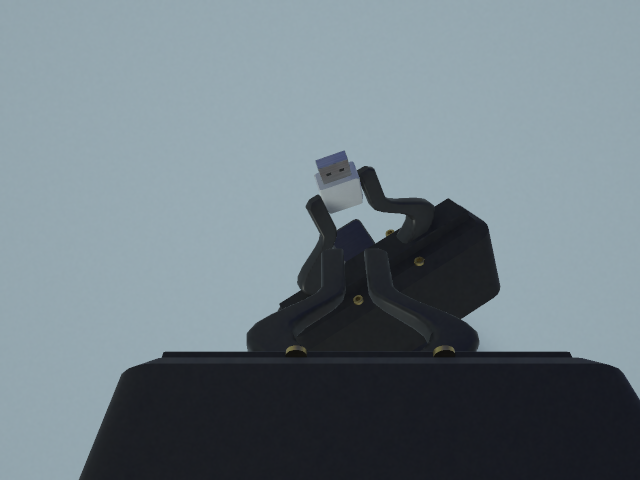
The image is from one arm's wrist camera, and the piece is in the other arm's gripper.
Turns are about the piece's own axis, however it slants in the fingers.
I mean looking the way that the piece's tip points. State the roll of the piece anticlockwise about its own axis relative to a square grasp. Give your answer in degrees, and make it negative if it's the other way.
15

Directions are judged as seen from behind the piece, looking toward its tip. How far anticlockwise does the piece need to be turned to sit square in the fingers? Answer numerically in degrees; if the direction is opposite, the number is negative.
-15

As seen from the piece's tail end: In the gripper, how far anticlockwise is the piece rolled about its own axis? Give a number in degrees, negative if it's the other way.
15

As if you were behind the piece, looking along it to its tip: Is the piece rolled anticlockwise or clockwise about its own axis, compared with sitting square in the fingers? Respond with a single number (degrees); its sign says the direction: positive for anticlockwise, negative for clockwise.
15
